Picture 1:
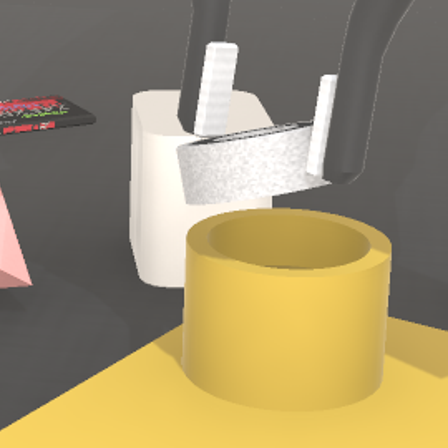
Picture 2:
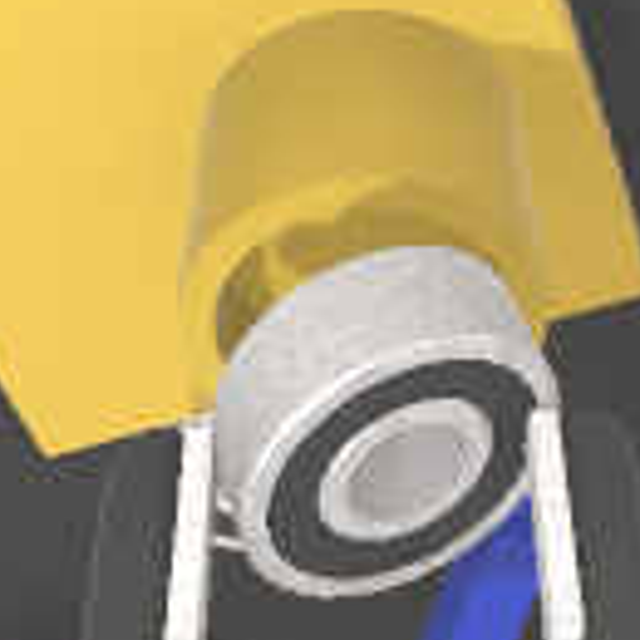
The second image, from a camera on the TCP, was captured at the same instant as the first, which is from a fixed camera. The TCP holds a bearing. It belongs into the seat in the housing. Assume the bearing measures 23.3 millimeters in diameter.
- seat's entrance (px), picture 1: (288, 240)
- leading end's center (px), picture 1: (265, 189)
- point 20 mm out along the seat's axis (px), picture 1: (295, 110)
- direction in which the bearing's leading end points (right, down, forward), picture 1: [0.18, 0.98, 0.04]
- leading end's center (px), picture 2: (369, 373)
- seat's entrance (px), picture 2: (364, 322)
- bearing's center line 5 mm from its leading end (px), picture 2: (391, 430)
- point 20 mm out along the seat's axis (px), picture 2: (366, 569)
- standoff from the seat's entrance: 8.8 mm
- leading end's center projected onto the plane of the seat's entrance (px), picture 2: (367, 276)
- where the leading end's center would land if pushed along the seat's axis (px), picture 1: (262, 246)
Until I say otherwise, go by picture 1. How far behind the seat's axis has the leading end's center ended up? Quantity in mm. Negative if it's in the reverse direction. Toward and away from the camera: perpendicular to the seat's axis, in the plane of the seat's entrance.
-3.2
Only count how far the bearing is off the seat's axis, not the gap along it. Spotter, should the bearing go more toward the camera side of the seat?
No
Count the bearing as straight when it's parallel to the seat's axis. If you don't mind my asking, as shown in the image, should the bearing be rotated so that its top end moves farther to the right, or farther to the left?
Its top end should move 13° farther to the right.
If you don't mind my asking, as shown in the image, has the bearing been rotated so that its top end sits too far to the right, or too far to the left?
Its top end sits 13° too far to the left.
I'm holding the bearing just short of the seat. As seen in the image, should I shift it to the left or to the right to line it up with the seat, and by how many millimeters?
To the right, 3.7 mm
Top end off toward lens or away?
away
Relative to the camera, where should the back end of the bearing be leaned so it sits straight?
Toward the camera
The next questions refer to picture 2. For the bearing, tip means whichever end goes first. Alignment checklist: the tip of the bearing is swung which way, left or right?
left
